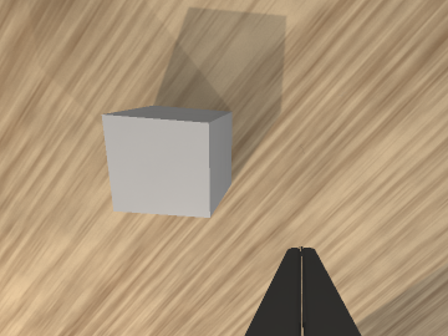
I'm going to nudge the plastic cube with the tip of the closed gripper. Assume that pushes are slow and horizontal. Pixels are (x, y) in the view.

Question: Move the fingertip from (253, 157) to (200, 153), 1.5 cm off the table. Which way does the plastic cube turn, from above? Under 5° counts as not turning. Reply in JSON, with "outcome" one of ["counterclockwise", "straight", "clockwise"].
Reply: {"outcome": "straight"}

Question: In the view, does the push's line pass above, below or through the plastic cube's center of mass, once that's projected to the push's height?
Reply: Through it

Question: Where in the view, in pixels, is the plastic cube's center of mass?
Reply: (178, 156)
